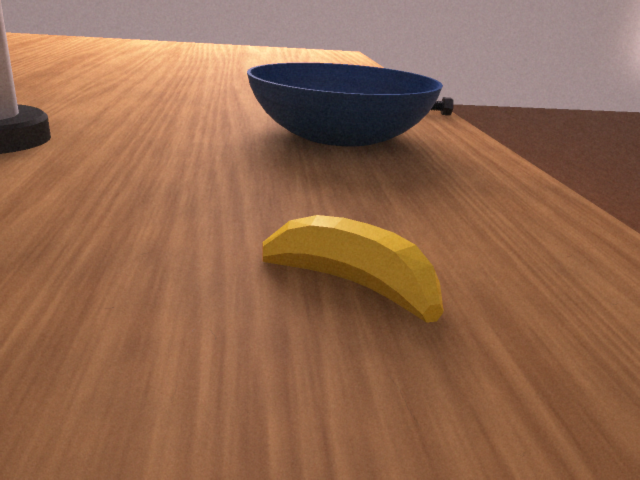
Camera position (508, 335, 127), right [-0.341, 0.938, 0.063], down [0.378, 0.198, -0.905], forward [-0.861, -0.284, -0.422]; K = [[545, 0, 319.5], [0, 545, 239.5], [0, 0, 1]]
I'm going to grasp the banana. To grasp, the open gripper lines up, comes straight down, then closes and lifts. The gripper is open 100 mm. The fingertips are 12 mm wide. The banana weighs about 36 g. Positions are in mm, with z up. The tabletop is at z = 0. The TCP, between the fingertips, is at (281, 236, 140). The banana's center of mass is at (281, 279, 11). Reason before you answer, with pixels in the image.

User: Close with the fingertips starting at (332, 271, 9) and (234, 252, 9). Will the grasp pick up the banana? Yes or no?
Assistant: Open fingertips: (299, 309) and (333, 217)
Their height above the table: 9 mm
Way in: clear.
The fingers overlap it by 16 mm from their tips.
Width at the pads: 28 mm
Once gripped, the pads press on it head-on.
Weight: about 36 g
Center of mass: (355, 256), 21 mm horizontally from the middle of where it's gripped
The pads can hold that.
Answer: Yes
